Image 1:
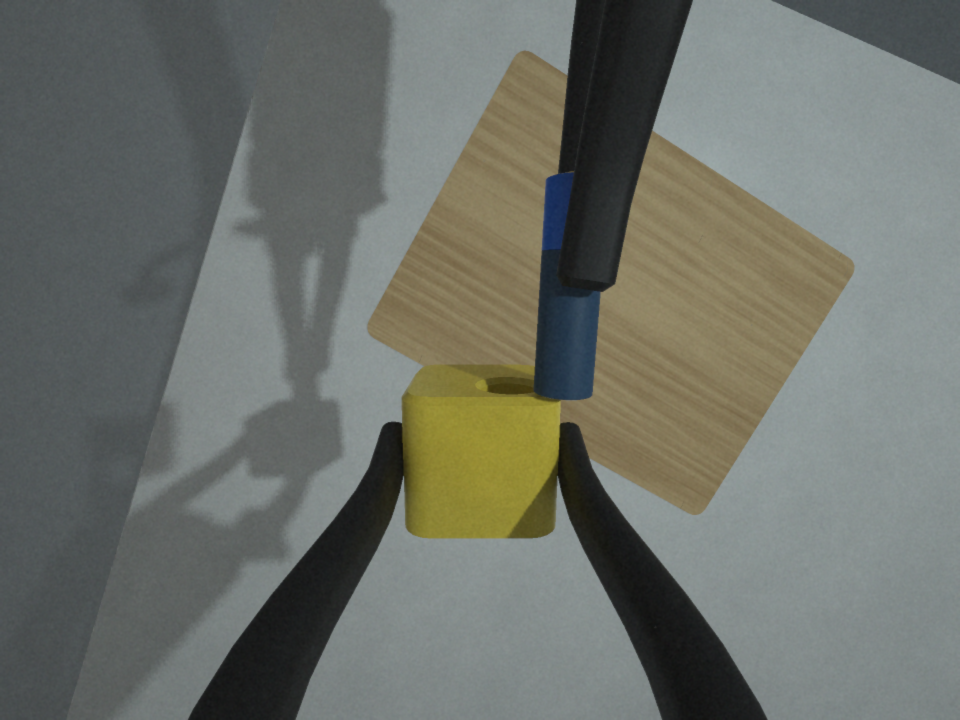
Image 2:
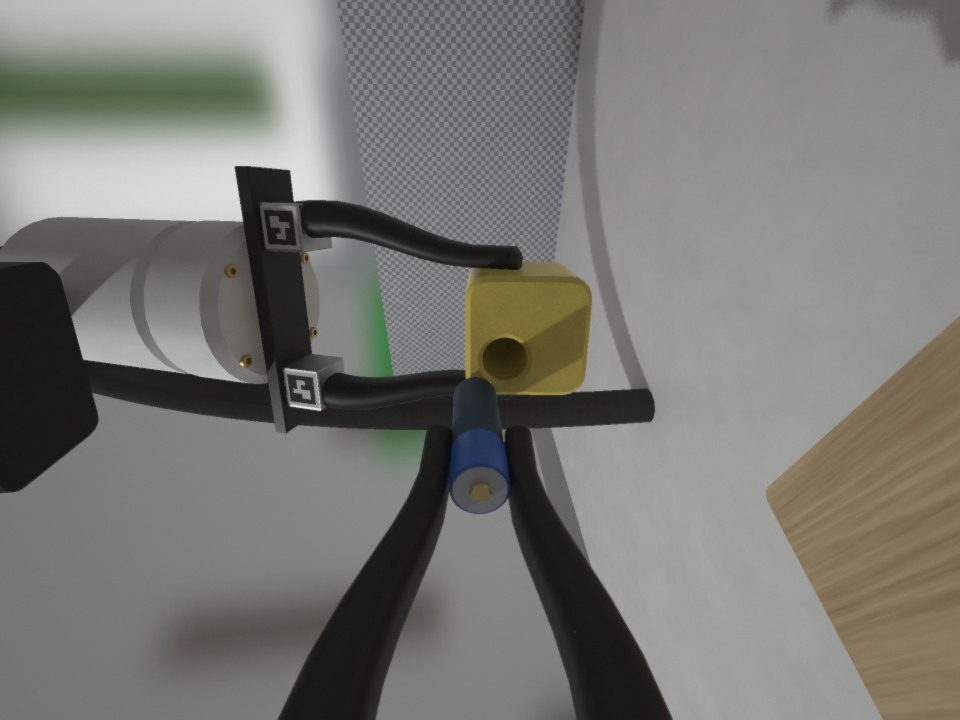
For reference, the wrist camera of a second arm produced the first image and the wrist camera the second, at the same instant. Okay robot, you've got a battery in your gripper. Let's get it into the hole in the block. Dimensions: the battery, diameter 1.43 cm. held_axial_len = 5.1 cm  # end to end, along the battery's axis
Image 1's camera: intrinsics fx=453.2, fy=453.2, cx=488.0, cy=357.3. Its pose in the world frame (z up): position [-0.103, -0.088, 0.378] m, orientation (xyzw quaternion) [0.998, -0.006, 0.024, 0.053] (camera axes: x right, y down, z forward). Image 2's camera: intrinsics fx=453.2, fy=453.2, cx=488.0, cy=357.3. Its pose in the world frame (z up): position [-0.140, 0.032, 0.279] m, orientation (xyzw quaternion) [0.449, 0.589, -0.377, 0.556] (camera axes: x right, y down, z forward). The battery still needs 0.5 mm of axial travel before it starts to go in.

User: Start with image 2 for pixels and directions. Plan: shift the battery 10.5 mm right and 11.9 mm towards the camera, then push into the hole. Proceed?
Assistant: Not yet. Swing the battery's back end 2° towards the camera, pivoting on its tip. Then make that move, and guide it straight in.
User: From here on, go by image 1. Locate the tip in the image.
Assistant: x=562, y=393
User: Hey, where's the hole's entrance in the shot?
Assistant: x=509, y=385
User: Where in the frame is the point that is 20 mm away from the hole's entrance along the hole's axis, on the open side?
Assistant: x=510, y=309
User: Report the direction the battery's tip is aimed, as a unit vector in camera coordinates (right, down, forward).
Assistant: [-0.04, 0.99, 0.16]
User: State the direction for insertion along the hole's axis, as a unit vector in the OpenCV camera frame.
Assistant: [-0.01, 0.98, 0.20]
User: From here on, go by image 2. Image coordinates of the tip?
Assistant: x=475, y=396
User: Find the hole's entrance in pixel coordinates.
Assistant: x=505, y=360
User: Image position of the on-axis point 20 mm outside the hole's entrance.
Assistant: x=508, y=384
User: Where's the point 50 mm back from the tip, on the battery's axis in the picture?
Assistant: x=480, y=490
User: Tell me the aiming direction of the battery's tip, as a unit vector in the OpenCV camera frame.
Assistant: [-0.05, -0.36, 0.93]
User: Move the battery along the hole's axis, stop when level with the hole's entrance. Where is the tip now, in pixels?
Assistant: x=475, y=395
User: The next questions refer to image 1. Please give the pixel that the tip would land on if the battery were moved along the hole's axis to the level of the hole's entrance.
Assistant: x=562, y=395
